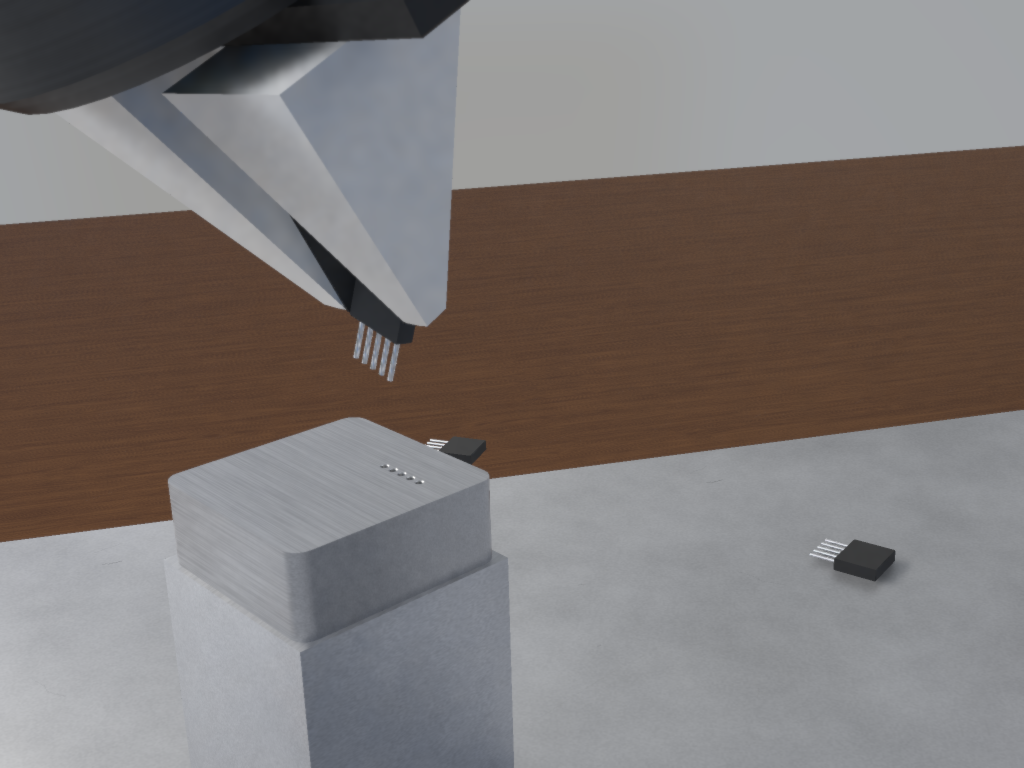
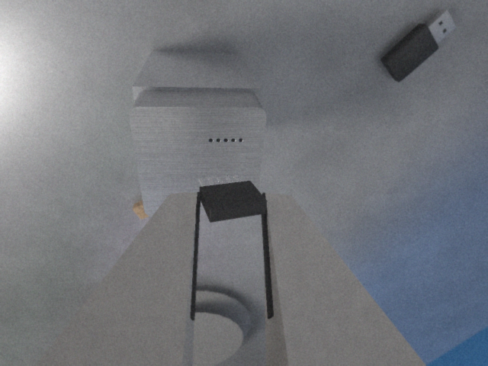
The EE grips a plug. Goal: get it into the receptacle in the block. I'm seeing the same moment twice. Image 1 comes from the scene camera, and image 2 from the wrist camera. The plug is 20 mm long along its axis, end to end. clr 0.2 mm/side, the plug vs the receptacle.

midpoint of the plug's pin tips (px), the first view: (372, 368)
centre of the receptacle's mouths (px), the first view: (401, 474)
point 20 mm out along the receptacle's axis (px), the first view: (395, 370)
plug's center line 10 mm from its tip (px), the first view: (382, 316)
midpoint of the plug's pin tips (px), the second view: (218, 177)
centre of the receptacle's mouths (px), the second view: (226, 140)
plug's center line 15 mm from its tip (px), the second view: (233, 202)
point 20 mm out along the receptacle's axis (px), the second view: (232, 171)
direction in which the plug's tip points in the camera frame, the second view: [-0.32, -0.41, 0.85]
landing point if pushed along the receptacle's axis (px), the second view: (214, 145)
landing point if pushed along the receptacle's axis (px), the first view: (379, 470)
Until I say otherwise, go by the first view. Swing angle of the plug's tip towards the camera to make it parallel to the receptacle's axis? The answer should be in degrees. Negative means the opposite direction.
3
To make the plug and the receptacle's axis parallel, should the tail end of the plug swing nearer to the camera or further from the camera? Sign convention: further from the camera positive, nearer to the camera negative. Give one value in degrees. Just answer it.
3
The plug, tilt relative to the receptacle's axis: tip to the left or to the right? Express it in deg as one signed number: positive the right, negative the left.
-13
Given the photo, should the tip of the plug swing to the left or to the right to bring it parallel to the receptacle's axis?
right
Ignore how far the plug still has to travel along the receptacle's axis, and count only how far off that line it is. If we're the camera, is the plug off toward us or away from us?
away from us
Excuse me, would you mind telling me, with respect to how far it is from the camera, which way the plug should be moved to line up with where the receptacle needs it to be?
Nearer the camera
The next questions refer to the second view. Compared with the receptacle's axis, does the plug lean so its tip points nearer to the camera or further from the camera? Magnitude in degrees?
further, 7°
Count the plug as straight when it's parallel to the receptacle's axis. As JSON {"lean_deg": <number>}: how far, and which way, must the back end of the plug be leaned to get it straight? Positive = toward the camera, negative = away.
{"lean_deg": -7}
